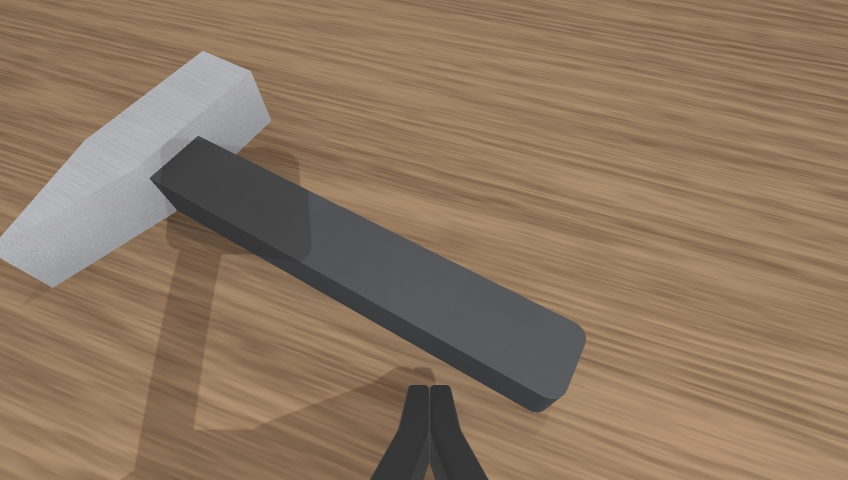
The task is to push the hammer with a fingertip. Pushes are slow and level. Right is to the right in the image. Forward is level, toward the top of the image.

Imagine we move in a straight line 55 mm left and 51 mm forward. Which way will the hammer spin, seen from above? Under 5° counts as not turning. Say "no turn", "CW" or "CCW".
no turn

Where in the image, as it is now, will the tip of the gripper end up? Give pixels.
(288, 268)
